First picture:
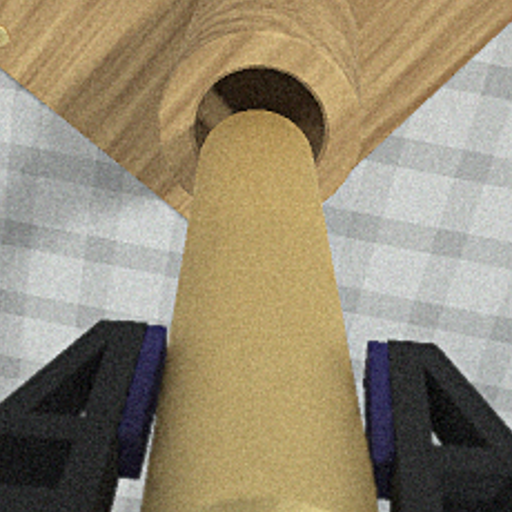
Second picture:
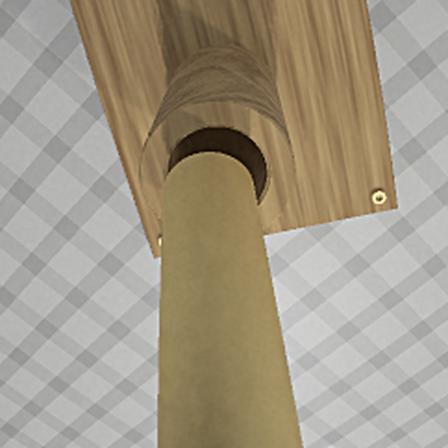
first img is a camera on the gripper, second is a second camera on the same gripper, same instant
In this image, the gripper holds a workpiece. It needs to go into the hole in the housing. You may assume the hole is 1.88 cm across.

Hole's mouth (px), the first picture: (258, 132)
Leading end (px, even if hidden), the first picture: (256, 163)
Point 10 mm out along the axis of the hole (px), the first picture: (254, 161)
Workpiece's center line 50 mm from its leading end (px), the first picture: (257, 314)
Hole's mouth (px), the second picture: (216, 175)
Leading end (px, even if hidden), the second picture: (208, 187)
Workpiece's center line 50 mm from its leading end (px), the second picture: (227, 418)
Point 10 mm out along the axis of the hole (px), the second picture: (215, 197)
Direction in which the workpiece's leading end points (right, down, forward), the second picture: [-0.08, -0.63, 0.77]
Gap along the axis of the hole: 7 mm
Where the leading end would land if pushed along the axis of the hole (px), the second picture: (210, 171)
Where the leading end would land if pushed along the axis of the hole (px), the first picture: (259, 141)
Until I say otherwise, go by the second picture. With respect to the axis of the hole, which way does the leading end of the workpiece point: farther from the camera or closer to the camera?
Closer
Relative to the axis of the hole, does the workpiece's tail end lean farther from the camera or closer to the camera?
Farther
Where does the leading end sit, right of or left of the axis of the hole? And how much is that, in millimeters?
Left, 1 mm
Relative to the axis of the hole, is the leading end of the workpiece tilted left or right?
Left
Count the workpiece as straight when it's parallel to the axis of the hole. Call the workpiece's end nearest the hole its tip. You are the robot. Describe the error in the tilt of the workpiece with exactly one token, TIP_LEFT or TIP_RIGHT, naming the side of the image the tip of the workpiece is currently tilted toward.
TIP_LEFT
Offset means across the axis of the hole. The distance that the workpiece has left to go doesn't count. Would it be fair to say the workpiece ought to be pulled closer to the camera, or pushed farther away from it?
pushed
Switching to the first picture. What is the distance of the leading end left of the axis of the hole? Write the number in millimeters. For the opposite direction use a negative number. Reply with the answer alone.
0
